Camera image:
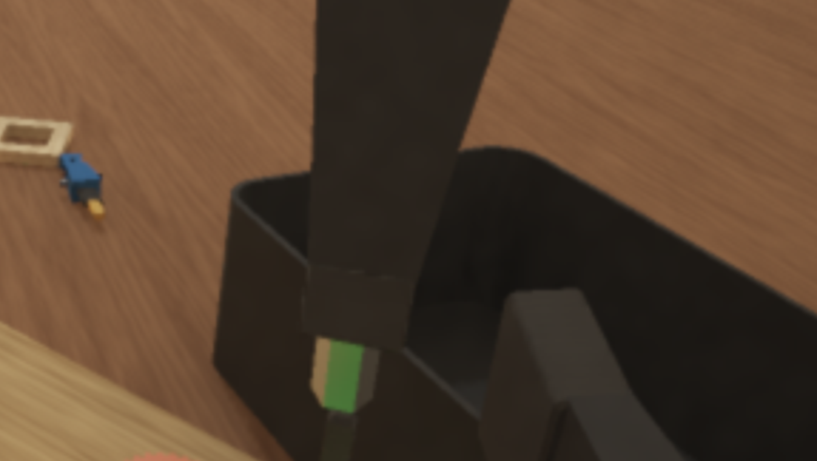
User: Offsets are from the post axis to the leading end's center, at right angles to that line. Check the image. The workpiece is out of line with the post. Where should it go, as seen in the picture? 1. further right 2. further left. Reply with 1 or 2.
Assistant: 1
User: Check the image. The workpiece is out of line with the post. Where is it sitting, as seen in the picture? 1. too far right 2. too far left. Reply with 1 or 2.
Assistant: 2
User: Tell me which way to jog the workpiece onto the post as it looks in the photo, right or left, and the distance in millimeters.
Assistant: Right, 1.2 millimeters
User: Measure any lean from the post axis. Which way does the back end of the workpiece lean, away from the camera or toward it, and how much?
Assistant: Toward the camera, 16 degrees.
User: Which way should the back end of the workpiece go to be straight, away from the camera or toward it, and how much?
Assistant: Away from the camera, 16 degrees.
